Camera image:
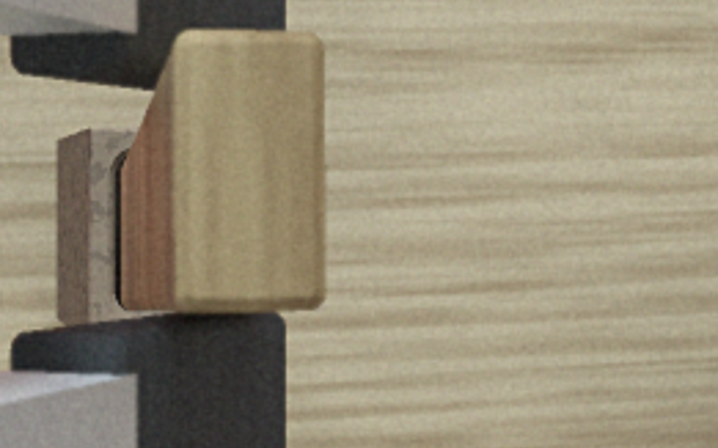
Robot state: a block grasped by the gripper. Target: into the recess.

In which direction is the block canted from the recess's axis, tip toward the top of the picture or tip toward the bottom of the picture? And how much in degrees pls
Down, 3°
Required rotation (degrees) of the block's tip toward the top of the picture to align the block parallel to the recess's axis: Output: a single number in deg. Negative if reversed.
3
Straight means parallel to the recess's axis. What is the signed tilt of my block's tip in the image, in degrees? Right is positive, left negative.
6°
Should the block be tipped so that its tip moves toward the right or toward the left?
Its tip should move toward the left.
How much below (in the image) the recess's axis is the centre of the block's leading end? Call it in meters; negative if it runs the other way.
-0.0001
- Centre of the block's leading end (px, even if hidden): (159, 237)
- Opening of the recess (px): (166, 234)
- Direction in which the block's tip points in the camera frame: [-0.14, 0.06, 0.99]
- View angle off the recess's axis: 9°
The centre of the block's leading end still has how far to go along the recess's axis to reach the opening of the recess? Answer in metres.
Unclear when looking along the axis: probably 0.0060 to 0.0270 m. A look from the side would settle it.
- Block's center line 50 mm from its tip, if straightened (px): (260, 249)
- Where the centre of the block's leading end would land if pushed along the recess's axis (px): (132, 233)
